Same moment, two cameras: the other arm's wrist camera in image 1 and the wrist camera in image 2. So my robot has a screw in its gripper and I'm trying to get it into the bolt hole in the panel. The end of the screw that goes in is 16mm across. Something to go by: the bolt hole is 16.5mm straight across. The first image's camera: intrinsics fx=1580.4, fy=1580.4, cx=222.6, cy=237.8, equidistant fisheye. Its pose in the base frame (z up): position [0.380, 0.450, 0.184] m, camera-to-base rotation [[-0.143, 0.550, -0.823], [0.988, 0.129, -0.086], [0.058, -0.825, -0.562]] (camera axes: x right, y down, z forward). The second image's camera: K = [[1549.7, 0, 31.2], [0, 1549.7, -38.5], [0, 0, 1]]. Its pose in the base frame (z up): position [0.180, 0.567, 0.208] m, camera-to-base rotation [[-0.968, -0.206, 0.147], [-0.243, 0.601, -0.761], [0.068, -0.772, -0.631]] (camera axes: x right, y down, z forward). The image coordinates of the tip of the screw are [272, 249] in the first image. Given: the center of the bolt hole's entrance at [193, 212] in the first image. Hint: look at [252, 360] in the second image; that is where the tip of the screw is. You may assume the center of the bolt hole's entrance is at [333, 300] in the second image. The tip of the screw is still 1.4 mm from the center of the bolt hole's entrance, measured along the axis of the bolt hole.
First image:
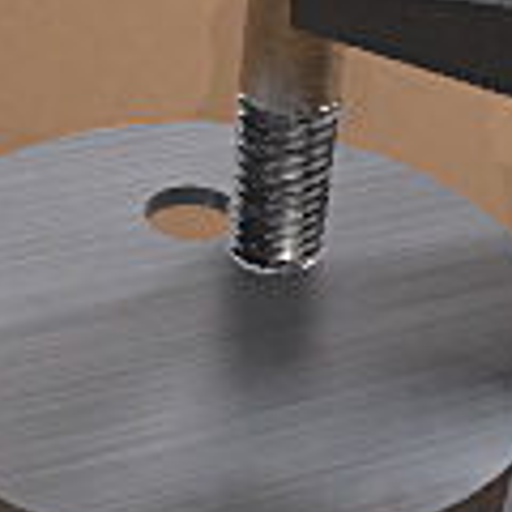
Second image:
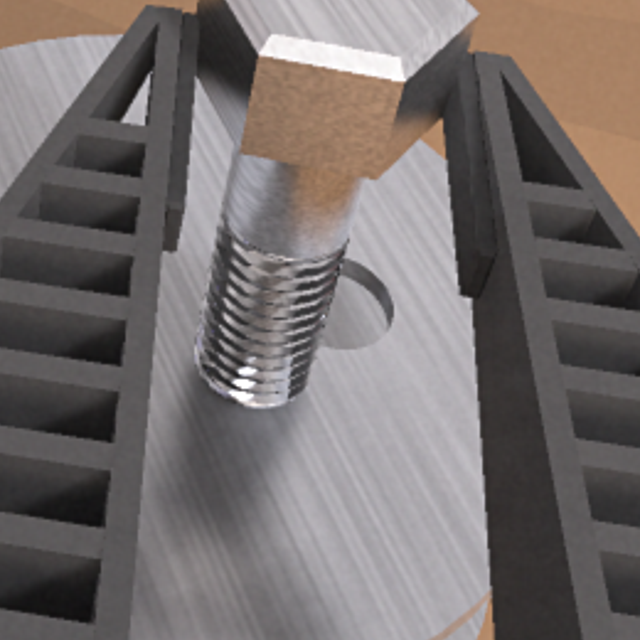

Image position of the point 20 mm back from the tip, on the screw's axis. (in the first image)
[284, 143]
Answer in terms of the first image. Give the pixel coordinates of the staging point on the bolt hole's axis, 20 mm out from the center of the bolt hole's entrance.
[199, 108]
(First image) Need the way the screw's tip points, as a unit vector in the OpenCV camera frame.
[-0.07, 0.81, 0.58]
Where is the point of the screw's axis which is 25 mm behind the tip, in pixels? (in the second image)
[281, 236]
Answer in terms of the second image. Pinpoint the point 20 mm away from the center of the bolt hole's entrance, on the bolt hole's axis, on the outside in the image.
[363, 202]
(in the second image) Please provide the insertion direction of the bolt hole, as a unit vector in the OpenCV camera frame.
[-0.07, 0.77, 0.63]
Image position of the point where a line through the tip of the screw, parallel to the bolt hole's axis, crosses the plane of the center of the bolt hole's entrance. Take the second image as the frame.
[250, 366]
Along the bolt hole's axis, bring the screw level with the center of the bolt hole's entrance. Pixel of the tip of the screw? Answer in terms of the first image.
[271, 256]
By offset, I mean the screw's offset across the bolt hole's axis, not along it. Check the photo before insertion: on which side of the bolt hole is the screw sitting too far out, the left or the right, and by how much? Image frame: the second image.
The left, 8.2 mm
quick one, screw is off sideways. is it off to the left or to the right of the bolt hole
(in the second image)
to the left
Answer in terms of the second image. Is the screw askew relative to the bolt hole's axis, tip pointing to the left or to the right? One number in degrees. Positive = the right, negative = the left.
1
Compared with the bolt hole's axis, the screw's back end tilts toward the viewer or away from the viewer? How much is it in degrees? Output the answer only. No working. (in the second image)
1° toward
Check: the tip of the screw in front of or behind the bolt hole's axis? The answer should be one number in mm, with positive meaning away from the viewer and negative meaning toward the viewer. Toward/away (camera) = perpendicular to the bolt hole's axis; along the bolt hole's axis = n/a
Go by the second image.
-15.3
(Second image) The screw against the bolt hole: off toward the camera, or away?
toward the camera
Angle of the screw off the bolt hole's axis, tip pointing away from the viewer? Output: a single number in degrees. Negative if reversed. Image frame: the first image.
1
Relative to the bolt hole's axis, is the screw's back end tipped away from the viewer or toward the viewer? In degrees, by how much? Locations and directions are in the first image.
1° toward
